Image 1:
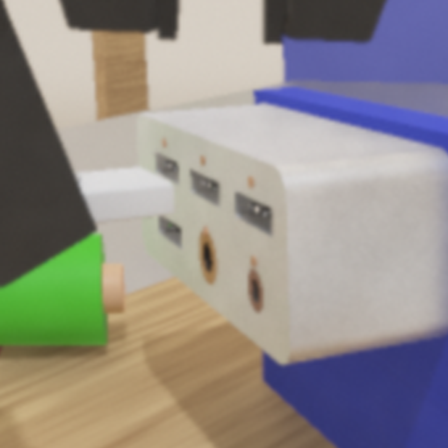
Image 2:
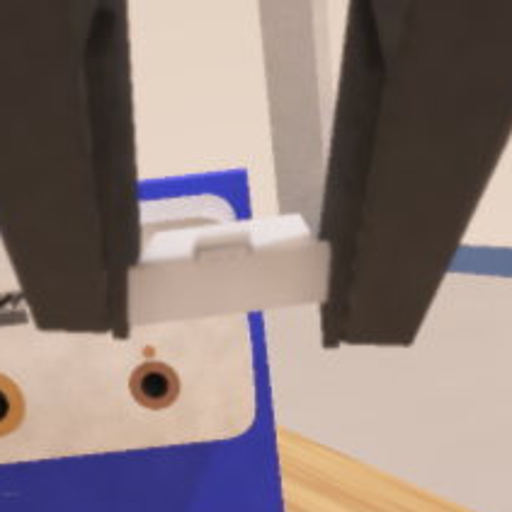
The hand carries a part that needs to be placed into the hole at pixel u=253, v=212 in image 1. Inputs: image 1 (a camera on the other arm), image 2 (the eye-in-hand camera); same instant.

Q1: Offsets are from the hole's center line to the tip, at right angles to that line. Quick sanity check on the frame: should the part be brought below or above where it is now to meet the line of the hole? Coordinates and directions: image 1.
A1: Below
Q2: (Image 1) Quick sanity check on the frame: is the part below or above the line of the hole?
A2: Above
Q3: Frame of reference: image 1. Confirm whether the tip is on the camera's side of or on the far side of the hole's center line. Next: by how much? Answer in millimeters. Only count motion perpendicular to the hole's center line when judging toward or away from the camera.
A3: camera's side, 16 mm
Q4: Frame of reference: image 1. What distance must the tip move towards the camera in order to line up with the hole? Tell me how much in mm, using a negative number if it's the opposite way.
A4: -16
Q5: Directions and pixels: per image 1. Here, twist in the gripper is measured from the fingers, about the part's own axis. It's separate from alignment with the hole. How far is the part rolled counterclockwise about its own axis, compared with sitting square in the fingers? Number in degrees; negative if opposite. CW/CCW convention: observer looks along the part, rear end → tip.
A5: 10.1
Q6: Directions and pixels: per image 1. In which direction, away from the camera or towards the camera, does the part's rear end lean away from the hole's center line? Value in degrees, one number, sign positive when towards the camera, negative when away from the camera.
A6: 0.0
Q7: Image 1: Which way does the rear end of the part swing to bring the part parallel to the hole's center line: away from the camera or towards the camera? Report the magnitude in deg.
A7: 0.0°
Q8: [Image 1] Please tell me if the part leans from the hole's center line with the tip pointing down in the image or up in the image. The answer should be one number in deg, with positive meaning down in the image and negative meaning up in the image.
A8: 0.0
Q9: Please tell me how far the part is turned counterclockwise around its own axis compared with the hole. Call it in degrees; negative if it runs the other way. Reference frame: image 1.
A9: 1.0
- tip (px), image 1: (157, 189)
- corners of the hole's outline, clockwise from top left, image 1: (234, 189), (272, 208), (273, 237), (235, 216)
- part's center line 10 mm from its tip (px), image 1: (90, 196)
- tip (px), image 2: (229, 243)
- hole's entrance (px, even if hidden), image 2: (139, 293)
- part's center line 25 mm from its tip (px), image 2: (228, 285)
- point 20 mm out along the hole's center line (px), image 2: (122, 327)
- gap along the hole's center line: 20 mm
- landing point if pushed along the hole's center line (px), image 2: (230, 220)
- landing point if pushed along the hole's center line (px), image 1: (284, 176)
